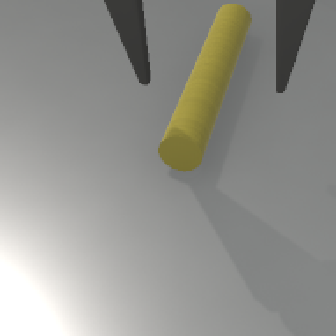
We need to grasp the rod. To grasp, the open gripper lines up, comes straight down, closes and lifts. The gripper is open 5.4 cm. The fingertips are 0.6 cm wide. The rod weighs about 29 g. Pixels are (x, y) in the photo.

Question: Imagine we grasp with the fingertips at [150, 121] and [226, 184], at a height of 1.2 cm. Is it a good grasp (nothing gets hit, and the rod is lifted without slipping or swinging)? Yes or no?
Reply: No
